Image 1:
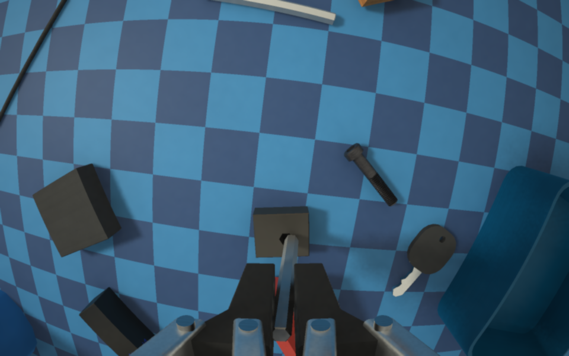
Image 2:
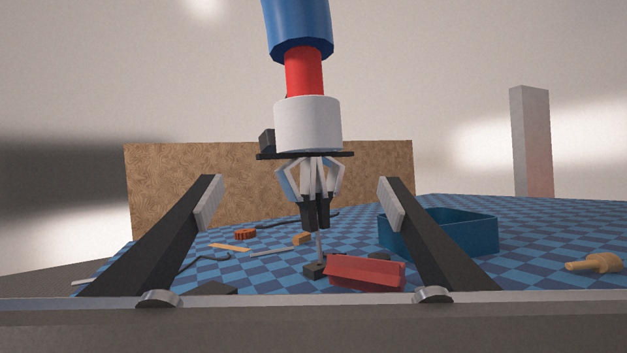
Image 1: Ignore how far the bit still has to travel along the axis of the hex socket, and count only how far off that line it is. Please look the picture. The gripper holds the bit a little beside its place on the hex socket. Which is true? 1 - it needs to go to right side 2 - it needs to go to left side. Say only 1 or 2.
2
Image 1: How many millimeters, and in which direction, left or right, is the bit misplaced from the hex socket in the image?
2.6 mm, right
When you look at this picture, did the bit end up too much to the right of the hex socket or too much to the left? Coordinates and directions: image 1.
right
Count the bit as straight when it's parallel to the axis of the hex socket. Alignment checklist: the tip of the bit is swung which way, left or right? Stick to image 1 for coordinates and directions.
right
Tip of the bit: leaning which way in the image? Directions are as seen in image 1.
Right
